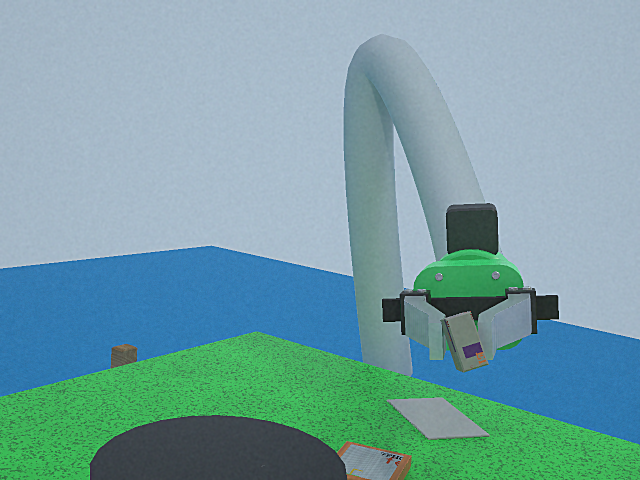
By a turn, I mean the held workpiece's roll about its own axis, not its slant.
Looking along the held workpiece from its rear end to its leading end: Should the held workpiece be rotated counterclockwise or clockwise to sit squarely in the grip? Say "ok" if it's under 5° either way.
counterclockwise

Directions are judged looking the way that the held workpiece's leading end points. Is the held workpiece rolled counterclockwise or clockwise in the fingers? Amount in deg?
17° clockwise

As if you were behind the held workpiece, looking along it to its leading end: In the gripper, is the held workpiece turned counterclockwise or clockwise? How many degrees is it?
17° clockwise
